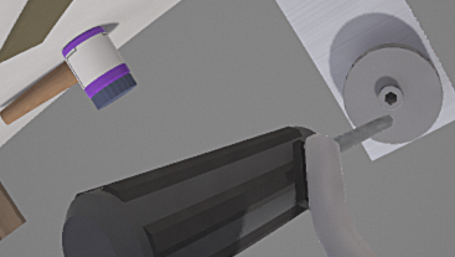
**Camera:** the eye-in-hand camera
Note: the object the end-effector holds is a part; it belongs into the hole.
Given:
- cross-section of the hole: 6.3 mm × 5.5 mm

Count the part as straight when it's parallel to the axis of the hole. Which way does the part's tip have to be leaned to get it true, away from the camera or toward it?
Toward

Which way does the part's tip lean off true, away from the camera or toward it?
Away

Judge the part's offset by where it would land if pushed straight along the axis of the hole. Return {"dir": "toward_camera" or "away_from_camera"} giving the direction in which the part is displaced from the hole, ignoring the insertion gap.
{"dir": "away_from_camera"}

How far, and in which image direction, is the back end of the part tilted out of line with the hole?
16° to the left

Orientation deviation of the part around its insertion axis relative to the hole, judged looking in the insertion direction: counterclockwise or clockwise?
clockwise

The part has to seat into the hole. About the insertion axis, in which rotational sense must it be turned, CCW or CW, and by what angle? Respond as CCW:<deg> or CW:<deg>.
CCW:16

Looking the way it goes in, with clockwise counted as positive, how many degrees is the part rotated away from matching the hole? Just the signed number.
+16
